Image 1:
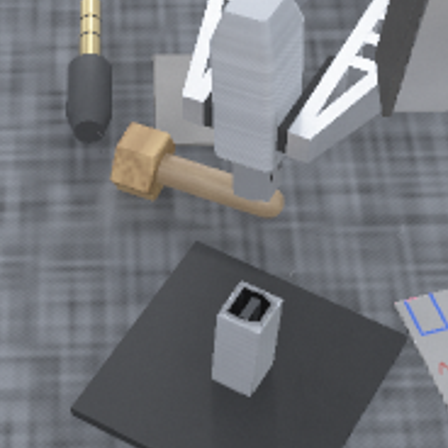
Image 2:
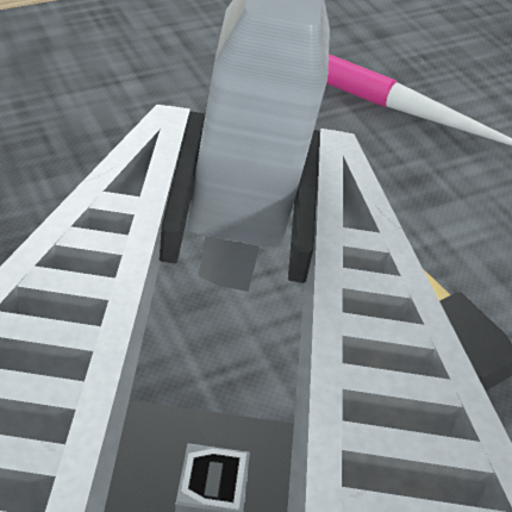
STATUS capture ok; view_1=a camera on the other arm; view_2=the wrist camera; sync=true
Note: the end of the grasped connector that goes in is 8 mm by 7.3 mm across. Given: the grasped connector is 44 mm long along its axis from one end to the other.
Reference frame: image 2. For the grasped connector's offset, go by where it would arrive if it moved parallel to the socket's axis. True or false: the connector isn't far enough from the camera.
False
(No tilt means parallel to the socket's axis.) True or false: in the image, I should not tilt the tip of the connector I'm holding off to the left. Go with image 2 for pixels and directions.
True
